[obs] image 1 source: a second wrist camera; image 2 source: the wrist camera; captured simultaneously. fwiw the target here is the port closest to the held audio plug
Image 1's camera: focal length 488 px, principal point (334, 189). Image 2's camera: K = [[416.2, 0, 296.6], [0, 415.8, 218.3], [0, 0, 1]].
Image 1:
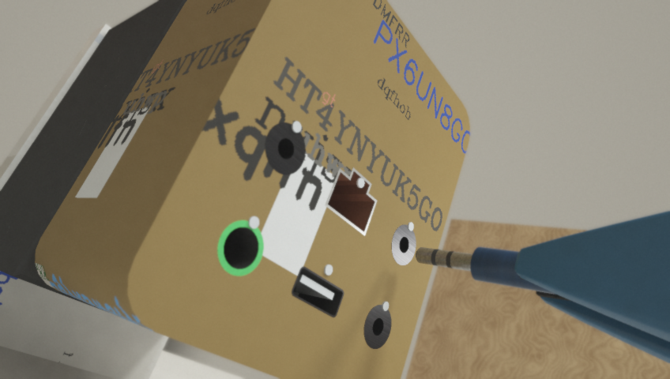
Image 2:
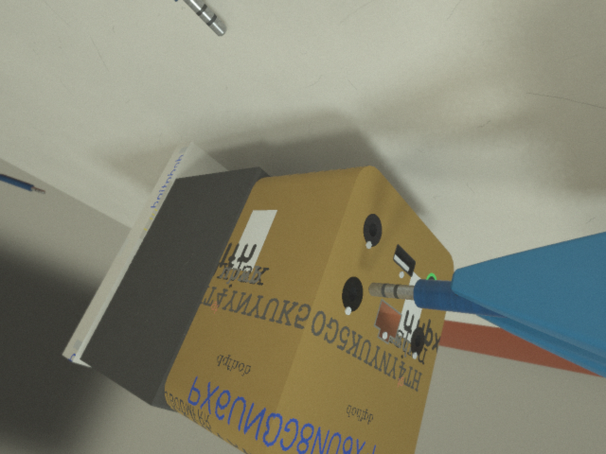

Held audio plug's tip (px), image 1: (418, 254)
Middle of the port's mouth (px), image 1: (404, 244)
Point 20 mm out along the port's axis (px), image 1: (485, 252)
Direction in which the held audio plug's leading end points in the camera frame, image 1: [-0.73, -0.04, 0.68]
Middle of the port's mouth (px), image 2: (352, 294)
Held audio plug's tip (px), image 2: (371, 289)
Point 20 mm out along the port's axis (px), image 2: (423, 304)
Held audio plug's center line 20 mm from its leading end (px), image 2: (445, 295)
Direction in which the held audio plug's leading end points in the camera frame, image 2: [-0.70, 0.05, 0.71]
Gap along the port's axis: 5 mm
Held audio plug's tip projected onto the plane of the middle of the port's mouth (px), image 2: (355, 287)
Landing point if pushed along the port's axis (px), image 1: (400, 252)
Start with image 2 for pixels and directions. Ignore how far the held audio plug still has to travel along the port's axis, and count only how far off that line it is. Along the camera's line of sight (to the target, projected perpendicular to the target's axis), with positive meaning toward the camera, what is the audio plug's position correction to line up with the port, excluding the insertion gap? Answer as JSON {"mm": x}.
{"mm": 1}
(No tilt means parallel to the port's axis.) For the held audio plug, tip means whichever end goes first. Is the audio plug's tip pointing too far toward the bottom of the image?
Yes
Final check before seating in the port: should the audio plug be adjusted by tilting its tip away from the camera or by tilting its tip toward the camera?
It should be adjusted by tilting its tip 2° toward the camera.
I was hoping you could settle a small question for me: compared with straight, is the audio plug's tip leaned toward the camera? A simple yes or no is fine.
No
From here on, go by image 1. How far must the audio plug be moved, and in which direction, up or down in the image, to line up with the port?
2 mm up
